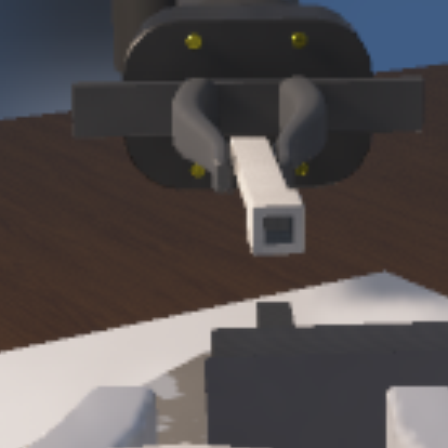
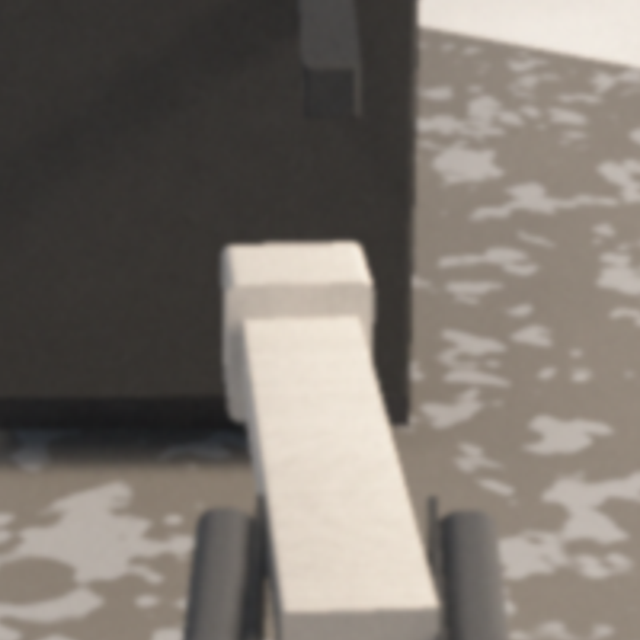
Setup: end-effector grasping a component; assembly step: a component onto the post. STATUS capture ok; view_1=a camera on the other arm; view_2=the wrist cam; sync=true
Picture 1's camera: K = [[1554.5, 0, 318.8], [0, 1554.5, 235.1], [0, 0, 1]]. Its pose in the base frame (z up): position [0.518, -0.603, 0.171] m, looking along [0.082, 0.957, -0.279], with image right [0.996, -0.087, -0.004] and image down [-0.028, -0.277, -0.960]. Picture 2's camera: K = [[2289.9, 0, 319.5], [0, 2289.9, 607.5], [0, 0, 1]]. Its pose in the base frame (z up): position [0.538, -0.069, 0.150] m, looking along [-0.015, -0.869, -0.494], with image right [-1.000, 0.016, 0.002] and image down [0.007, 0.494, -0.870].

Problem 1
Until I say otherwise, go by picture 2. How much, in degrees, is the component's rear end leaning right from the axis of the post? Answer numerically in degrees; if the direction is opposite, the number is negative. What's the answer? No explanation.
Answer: 4

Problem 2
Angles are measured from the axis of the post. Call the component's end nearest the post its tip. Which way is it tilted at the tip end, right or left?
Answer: left

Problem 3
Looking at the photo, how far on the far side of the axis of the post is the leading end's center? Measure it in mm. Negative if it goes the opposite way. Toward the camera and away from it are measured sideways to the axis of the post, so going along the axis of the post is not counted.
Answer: 0.6

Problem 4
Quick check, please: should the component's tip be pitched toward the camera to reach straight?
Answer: Yes

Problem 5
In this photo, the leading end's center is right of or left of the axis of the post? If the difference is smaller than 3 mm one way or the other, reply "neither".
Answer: Left

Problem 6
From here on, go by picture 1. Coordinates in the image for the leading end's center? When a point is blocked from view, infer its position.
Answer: (278, 230)

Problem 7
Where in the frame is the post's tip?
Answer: (273, 317)

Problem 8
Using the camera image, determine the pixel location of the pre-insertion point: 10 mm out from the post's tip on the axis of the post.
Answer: (270, 300)

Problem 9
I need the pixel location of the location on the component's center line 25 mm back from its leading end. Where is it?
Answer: (266, 196)

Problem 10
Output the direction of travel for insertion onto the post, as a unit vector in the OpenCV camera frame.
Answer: [0.09, 0.28, -0.96]

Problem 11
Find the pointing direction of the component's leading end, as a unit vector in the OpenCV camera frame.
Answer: [0.15, 0.33, -0.93]

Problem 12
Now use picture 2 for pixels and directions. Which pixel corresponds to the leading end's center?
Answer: (291, 310)

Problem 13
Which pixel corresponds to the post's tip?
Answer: (331, 91)

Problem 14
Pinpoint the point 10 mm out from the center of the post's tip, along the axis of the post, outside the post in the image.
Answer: (333, 118)

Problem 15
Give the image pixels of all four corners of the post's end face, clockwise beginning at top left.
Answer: (308, 68), (355, 68), (355, 114), (308, 114)

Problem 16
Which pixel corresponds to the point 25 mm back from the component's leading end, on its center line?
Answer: (312, 411)

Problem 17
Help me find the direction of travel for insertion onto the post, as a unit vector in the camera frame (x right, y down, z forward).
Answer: [-0.02, -0.49, 0.87]

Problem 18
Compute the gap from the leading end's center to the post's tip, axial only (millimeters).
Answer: 62.8

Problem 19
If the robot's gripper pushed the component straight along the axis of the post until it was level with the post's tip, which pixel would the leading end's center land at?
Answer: (288, 98)

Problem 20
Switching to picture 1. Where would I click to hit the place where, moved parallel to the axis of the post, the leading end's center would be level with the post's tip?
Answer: (298, 320)
